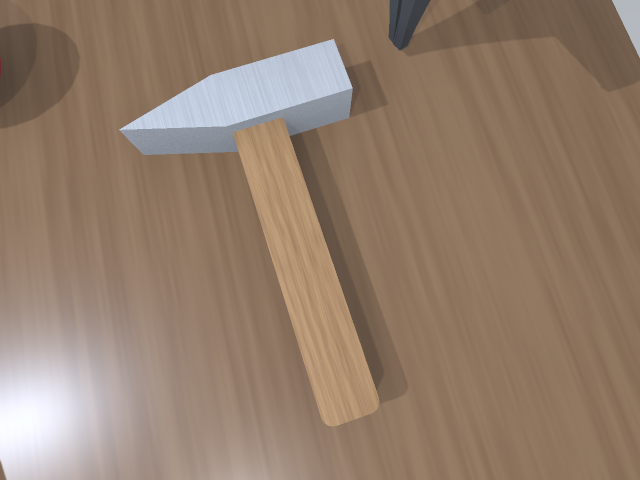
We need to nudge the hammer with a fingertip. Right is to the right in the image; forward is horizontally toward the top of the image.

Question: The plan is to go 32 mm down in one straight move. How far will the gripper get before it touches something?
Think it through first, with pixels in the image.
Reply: Path of the gripper's tip: [397, 43] to [389, 76]
Height above the table: 7 mm to -24 mm
After 9 mm, a finger hits the table at [392, 54].
Answer: About 9 mm
